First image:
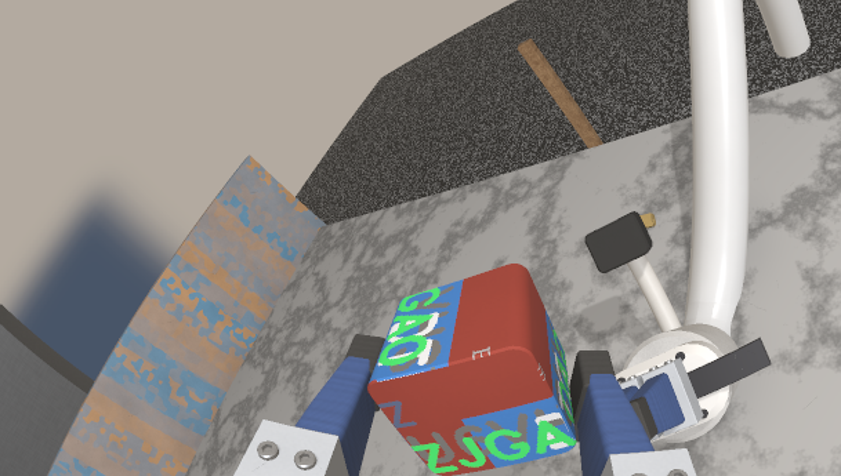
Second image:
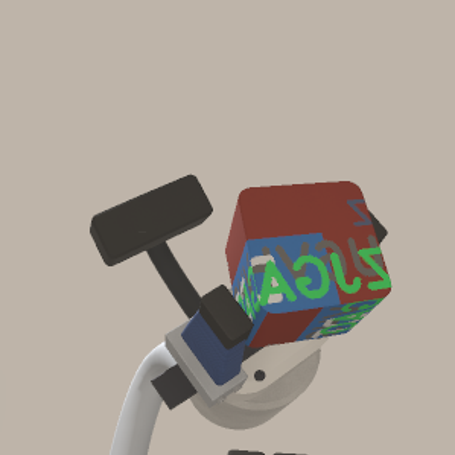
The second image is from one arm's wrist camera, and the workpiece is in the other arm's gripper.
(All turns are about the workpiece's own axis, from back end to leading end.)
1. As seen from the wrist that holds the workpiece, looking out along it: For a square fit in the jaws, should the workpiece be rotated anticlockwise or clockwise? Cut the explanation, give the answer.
clockwise
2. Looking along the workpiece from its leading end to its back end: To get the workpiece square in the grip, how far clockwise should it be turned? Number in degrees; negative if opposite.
-26
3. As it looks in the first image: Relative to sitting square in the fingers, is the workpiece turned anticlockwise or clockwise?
anticlockwise
